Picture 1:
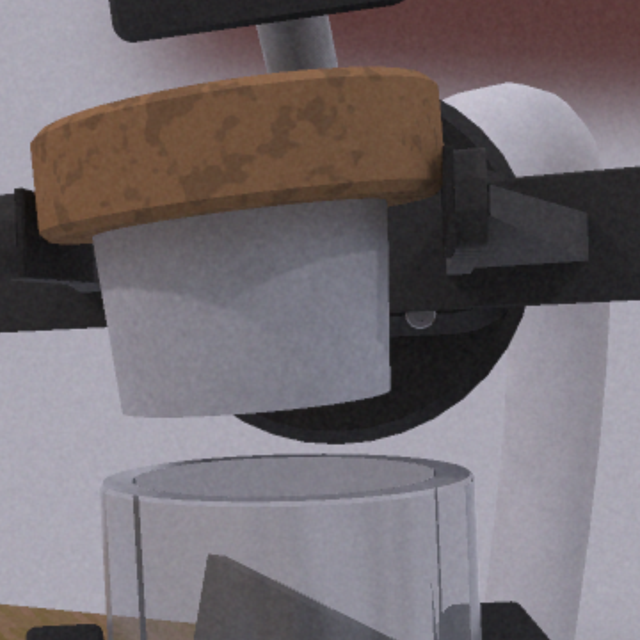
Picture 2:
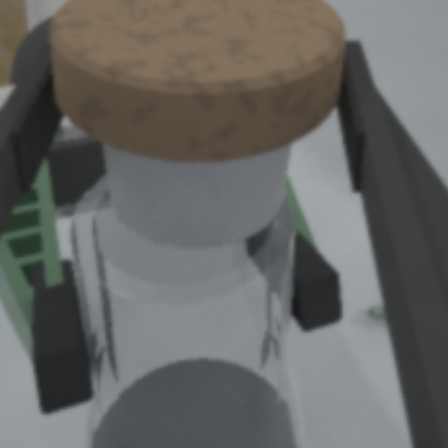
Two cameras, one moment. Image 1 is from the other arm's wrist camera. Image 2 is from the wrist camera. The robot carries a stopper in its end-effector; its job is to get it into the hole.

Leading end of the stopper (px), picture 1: [252, 400]
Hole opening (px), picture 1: [279, 474]
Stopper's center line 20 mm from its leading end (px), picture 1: [234, 211]
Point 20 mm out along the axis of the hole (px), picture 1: [269, 281]
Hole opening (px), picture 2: [184, 214]
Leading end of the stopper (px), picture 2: [197, 187]
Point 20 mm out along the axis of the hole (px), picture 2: [179, 113]
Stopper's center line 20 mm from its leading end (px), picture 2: [199, 77]
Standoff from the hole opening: 7.6 mm
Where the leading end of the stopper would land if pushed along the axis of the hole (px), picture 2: [199, 224]
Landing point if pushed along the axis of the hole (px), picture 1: [255, 472]
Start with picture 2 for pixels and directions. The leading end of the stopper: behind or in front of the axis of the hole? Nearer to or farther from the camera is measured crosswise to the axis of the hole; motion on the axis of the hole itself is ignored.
In front
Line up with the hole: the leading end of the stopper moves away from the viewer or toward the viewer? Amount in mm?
2.7 mm away
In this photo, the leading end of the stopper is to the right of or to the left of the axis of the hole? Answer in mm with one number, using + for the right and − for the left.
2.4
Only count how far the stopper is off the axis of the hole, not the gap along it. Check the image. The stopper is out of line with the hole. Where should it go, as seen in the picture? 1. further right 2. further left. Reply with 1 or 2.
2
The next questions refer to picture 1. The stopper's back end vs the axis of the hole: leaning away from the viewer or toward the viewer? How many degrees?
1° toward
